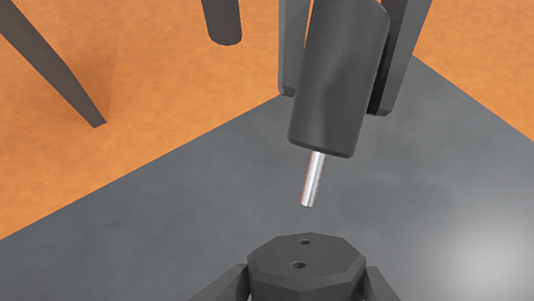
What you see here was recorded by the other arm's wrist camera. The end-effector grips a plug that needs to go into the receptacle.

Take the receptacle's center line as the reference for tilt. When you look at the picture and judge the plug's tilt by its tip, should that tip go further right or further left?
The tip should go further right.

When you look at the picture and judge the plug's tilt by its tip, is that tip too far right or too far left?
The tip is too far left.

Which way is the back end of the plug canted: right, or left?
It's canted right.

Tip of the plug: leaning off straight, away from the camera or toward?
Toward

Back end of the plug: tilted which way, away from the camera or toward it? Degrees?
Away from the camera, 3°

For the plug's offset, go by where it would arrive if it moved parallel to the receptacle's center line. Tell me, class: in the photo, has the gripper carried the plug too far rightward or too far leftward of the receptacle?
It has carried it too far rightward.

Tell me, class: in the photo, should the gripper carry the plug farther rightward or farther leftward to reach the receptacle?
It should carry it farther leftward.
